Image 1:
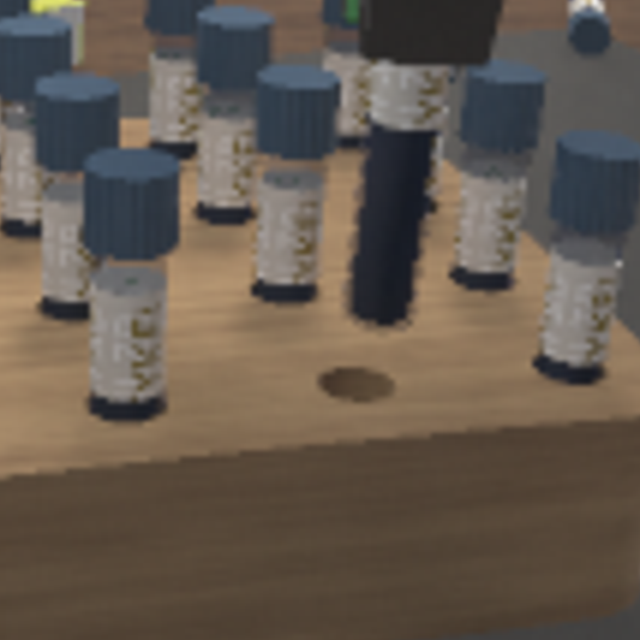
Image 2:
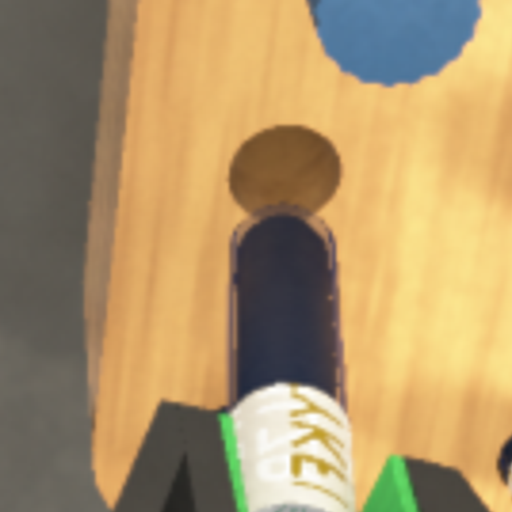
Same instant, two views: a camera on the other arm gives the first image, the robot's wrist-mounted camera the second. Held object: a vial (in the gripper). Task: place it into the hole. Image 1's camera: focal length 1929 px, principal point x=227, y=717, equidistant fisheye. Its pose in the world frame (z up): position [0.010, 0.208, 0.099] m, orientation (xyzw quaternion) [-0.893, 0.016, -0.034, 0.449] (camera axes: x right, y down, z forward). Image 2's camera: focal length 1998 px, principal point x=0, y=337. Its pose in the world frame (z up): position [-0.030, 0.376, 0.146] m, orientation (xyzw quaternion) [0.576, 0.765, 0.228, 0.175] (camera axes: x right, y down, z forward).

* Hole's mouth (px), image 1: x=356, y=384
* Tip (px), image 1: x=377, y=317
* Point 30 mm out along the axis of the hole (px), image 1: x=376, y=161
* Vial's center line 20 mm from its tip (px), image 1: x=397, y=172
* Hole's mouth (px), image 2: x=284, y=174
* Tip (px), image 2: x=282, y=245
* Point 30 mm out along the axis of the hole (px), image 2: x=330, y=365
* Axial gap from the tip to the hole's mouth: 9.8 mm
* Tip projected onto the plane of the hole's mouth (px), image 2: x=269, y=188
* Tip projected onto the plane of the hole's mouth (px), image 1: x=371, y=387

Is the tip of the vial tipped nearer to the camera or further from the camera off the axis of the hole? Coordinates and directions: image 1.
Further

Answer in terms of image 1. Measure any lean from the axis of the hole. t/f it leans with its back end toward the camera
true

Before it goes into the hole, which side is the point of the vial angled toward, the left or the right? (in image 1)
It's angled toward the left.

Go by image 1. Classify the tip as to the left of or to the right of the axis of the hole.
Right

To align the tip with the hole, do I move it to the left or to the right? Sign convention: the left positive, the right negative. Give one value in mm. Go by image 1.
+1.8
